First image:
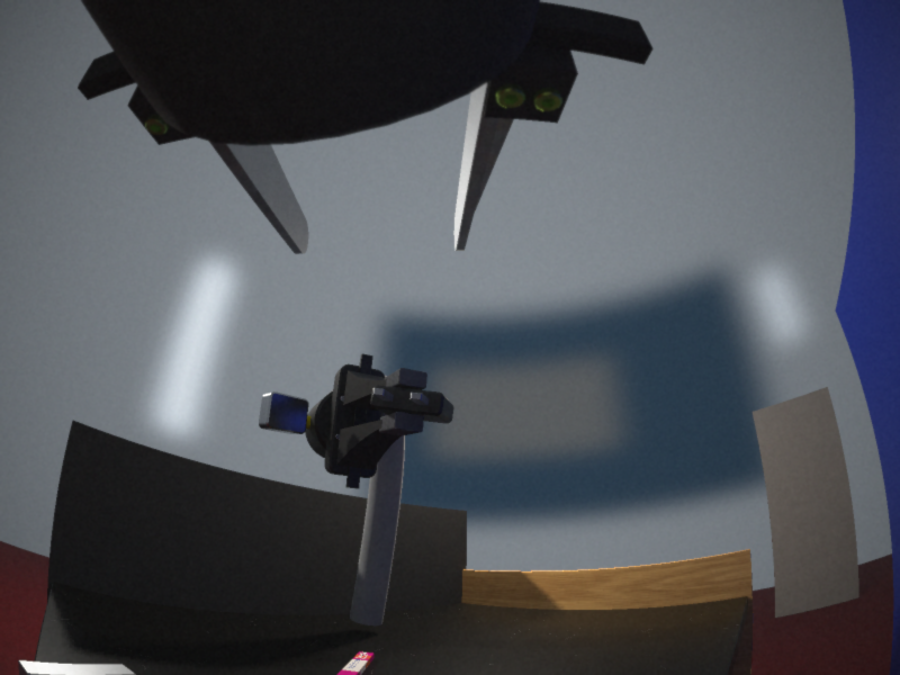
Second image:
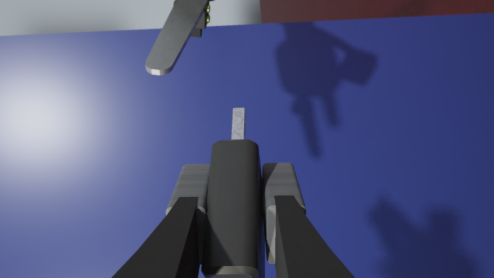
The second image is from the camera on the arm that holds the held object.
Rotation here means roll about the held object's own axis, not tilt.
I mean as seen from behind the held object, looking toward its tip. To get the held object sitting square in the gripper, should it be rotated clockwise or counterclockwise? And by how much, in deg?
4° clockwise
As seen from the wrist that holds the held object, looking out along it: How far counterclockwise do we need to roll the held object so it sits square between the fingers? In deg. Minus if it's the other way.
-4
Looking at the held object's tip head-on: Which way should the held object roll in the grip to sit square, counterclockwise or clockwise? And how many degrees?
4° counterclockwise
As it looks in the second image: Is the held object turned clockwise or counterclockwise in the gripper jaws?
counterclockwise
